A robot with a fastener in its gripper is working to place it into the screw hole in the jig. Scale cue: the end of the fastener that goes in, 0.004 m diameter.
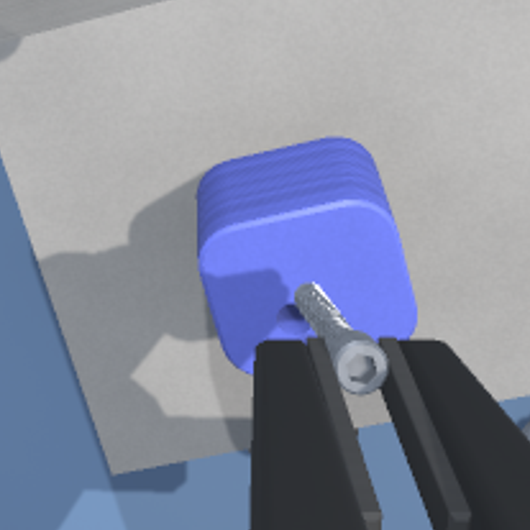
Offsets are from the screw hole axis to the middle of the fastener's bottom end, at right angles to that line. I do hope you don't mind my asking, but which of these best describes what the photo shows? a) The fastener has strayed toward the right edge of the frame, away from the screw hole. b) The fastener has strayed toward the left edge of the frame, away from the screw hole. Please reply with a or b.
a

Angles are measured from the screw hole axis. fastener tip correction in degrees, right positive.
9

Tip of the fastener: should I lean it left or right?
Right.

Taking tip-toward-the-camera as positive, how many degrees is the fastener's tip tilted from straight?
-15 degrees

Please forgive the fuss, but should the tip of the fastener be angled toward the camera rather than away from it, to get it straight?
Yes

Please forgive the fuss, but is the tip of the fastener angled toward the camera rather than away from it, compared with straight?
No

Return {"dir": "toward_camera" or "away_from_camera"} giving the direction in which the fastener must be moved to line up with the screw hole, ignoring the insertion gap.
{"dir": "away_from_camera"}

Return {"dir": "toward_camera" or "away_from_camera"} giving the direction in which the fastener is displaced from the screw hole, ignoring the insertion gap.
{"dir": "toward_camera"}
